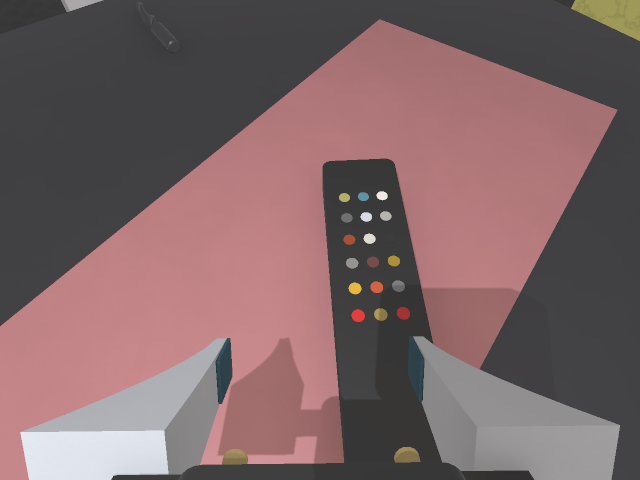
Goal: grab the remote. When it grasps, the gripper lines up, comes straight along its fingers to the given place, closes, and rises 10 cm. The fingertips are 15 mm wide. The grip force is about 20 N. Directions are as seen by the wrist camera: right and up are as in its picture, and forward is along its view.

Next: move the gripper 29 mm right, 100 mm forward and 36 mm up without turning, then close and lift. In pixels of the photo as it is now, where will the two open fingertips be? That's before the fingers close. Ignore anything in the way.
(316, 248) and (420, 247)

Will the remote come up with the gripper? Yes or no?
Yes
